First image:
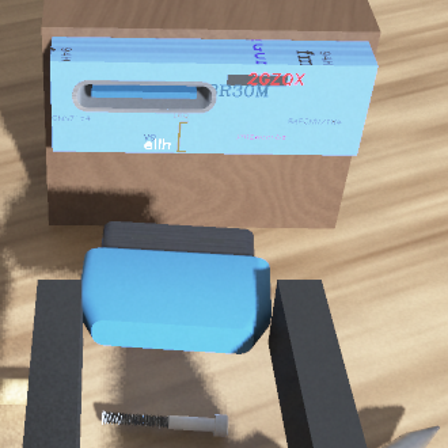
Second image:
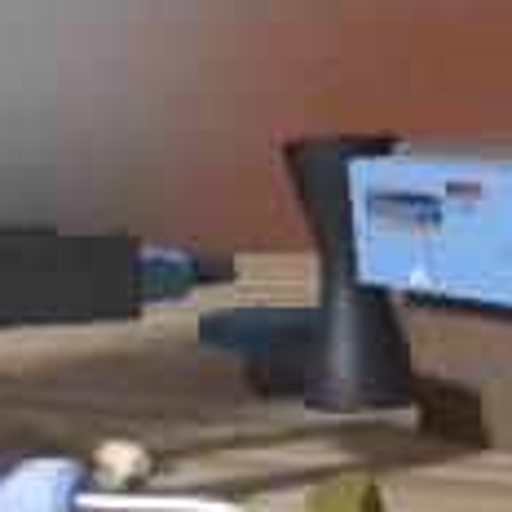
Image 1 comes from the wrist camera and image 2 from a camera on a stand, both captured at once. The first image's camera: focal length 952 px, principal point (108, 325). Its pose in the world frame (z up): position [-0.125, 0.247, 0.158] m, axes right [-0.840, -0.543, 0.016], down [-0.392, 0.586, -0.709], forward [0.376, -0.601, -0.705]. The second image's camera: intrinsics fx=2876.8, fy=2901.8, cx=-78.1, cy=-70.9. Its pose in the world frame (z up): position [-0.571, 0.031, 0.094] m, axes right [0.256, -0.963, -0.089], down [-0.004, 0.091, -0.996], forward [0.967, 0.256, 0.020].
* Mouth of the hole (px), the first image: (144, 96)
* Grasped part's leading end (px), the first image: (178, 234)
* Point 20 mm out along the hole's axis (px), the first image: (146, 148)
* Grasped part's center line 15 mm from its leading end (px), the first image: (175, 287)
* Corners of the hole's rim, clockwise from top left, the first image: (77, 84), (212, 86), (210, 109), (77, 107)
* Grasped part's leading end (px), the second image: (210, 263)
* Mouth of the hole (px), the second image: (402, 209)
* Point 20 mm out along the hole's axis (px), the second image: (304, 221)
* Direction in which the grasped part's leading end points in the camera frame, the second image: [0.97, -0.10, 0.22]
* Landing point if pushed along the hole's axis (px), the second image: (419, 237)
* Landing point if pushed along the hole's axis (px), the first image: (168, 116)
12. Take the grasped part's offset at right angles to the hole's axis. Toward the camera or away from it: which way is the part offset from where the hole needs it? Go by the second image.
Toward
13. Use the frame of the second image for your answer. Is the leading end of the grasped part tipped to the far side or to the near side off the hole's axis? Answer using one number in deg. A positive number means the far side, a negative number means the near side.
-5.2
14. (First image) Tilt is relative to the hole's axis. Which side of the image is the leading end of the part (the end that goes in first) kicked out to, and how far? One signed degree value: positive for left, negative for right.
-5.2°
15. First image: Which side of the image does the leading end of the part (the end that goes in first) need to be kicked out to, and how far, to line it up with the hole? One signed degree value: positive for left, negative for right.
5.2°
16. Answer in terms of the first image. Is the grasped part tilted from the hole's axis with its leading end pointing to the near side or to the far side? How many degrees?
0.5 degrees to the near side
